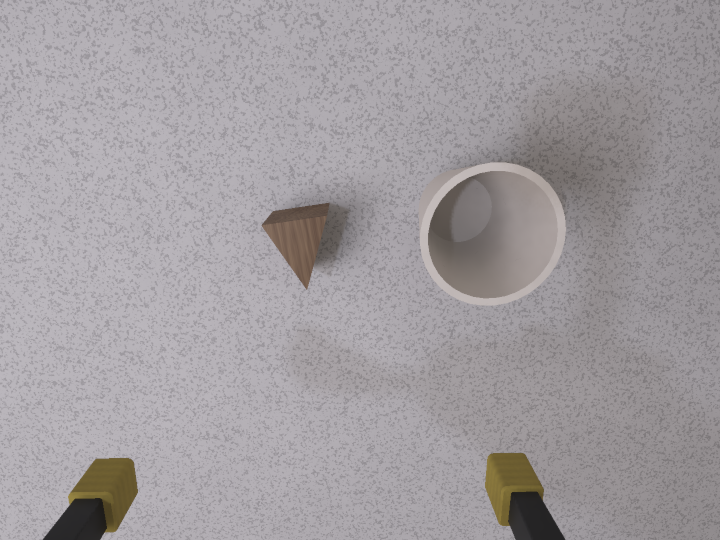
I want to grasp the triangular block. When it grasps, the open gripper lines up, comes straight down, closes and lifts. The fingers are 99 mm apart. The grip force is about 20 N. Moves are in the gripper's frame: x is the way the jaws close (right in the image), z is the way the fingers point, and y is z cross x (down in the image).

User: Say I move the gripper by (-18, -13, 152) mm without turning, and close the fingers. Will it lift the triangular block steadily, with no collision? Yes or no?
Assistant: Yes
